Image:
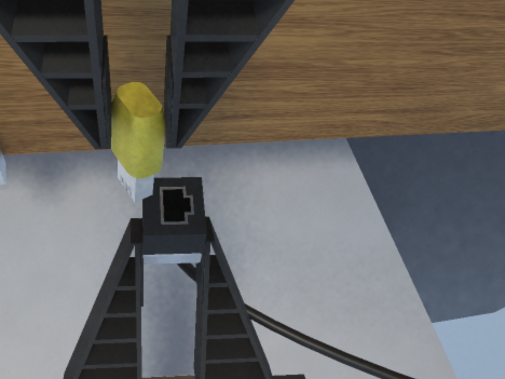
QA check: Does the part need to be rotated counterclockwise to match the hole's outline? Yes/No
No
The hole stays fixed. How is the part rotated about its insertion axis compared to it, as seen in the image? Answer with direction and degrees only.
counterclockwise 29 degrees
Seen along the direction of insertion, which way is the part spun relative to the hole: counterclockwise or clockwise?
It's spun counterclockwise.
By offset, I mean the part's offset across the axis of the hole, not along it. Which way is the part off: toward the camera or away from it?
Away from the camera, 5.2 mm.
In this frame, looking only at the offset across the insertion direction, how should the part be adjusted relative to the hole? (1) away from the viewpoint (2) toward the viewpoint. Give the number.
2
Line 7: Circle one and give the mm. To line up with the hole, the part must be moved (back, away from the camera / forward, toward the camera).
Forward, toward the camera, 5.2 mm
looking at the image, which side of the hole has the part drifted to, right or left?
left
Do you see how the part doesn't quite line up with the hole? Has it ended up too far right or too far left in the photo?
It's ended up too far left.
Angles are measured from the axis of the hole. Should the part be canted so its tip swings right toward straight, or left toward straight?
Right
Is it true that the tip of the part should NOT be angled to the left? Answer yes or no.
yes
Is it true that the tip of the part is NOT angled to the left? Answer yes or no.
no
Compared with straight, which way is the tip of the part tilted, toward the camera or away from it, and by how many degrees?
Toward the camera, 9°
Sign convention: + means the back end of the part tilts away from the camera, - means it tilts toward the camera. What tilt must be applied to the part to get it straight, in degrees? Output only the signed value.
-9
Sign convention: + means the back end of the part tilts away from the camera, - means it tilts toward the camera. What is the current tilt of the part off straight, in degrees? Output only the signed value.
+9
